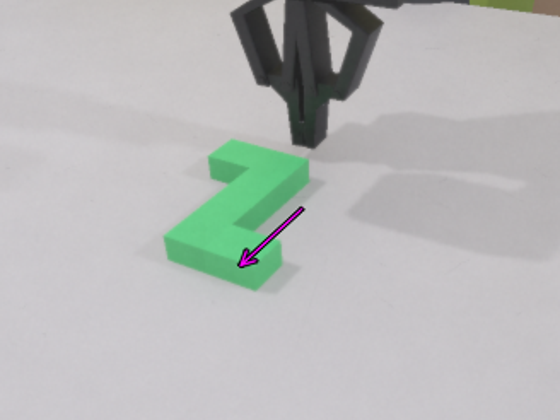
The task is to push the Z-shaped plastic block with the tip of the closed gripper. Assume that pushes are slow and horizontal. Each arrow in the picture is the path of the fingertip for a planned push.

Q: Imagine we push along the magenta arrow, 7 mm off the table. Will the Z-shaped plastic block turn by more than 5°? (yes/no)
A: yes
